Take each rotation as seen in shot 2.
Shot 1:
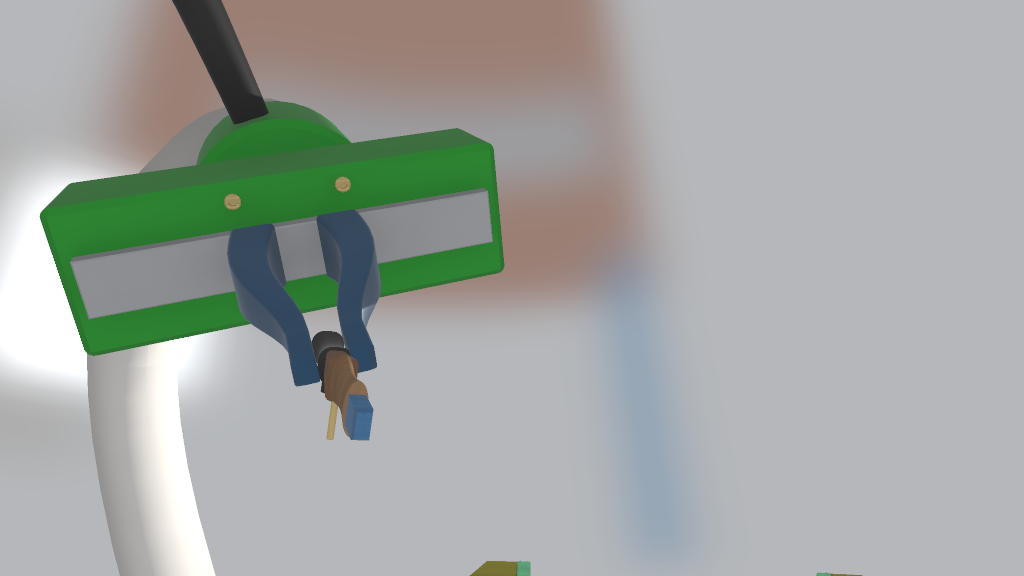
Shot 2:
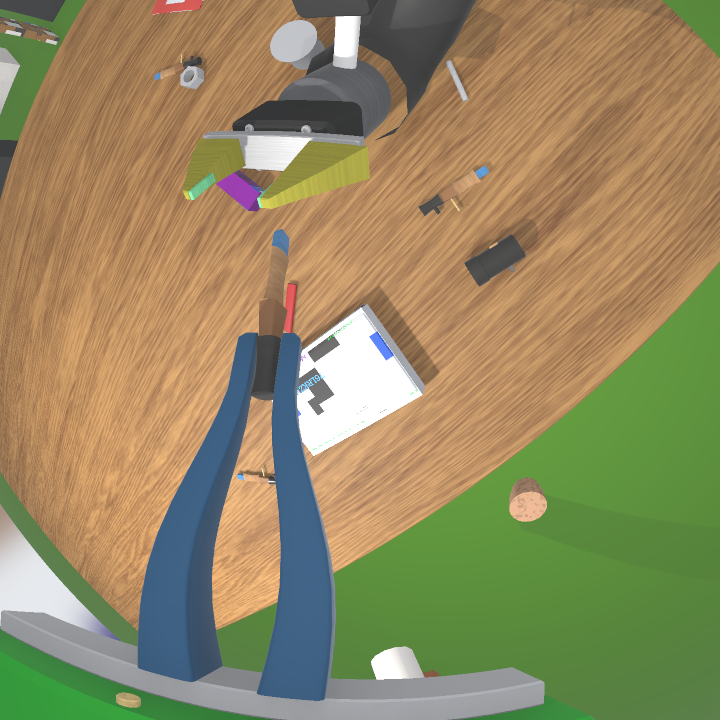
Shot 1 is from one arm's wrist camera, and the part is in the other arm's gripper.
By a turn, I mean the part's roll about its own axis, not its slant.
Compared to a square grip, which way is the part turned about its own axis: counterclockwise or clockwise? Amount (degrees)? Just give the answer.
18° counterclockwise

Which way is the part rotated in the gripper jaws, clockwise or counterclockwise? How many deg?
18° counterclockwise
